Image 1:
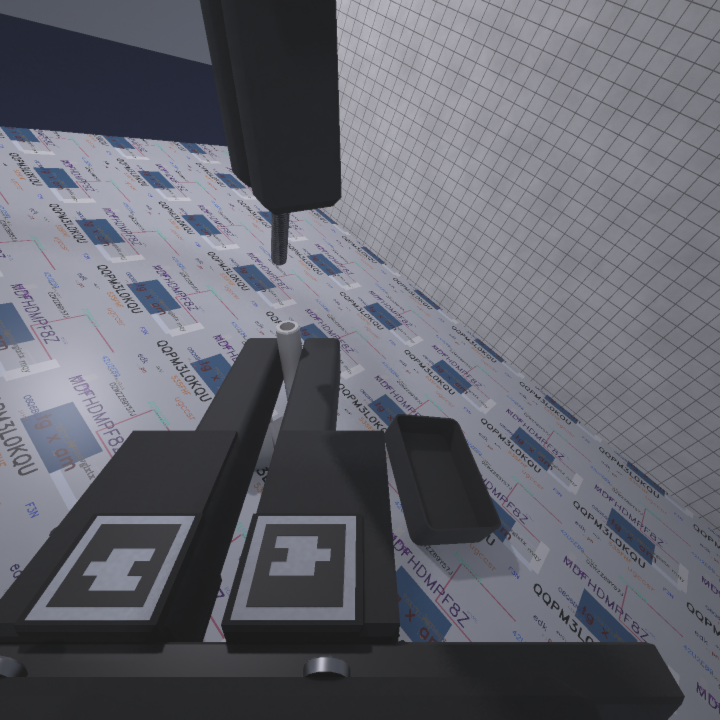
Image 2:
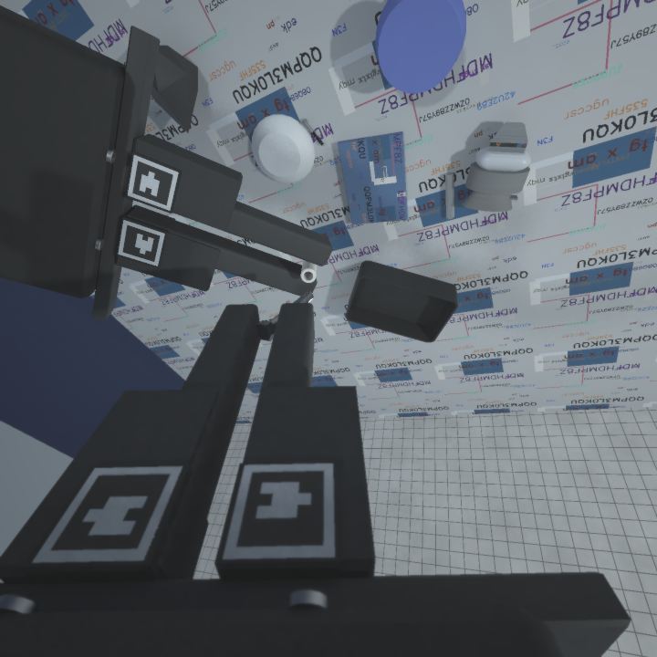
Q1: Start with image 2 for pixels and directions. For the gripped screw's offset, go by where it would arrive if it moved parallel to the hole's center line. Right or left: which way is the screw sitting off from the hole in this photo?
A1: right
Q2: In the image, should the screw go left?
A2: Yes
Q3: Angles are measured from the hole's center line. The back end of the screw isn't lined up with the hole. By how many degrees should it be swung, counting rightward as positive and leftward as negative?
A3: +27°
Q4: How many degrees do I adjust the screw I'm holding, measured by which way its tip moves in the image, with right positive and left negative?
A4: -27°
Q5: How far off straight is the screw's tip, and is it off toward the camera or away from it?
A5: 5°, toward the camera
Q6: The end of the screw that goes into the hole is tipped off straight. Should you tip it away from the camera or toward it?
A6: away
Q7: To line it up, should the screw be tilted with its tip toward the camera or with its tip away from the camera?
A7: Tilt it 5° with its tip away from the camera.
